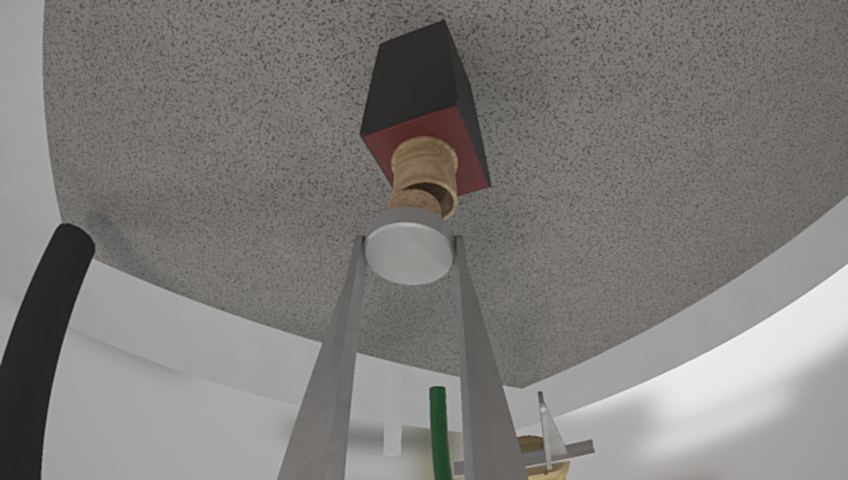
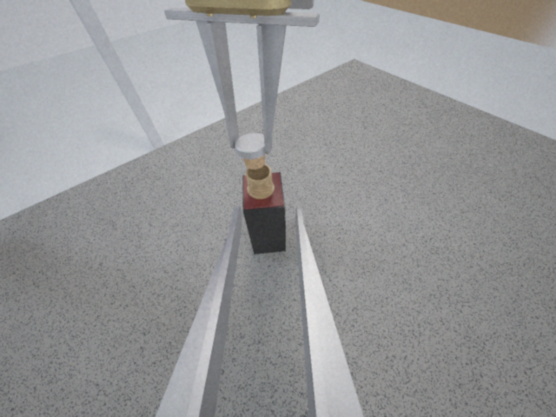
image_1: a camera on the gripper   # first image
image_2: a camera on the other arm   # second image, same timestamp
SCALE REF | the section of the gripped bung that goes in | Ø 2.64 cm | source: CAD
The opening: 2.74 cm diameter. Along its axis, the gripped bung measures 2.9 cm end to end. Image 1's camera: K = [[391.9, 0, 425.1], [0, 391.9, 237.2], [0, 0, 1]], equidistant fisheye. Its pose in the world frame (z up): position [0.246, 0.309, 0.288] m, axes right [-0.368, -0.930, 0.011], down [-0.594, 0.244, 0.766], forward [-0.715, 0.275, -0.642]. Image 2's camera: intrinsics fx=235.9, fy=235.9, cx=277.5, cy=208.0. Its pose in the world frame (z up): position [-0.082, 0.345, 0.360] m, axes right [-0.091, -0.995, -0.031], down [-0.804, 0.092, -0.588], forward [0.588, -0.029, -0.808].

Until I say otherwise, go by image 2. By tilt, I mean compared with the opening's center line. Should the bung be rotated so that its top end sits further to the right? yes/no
yes

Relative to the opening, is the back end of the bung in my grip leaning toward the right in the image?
No

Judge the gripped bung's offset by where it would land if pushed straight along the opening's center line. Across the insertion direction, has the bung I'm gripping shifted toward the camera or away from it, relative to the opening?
It has shifted away from the camera.

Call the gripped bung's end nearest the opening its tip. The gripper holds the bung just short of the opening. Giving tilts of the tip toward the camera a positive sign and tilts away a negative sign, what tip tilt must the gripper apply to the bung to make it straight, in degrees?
-6°

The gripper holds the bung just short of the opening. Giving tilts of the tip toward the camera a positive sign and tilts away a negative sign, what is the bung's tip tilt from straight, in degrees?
+6°

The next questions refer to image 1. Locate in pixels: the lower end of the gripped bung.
(414, 210)

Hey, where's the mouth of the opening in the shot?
(425, 203)

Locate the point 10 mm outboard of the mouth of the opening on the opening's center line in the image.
(425, 219)

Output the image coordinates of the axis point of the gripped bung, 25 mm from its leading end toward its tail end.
(409, 251)

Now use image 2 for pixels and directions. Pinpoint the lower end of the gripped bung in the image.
(255, 162)

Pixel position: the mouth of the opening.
(258, 171)

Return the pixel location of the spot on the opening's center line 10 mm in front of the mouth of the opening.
(257, 165)

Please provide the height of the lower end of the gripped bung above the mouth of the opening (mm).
9.0 mm

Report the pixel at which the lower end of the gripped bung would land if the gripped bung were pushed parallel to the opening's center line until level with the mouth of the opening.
(255, 168)

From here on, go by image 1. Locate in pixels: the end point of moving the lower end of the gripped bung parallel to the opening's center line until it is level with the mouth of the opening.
(414, 196)
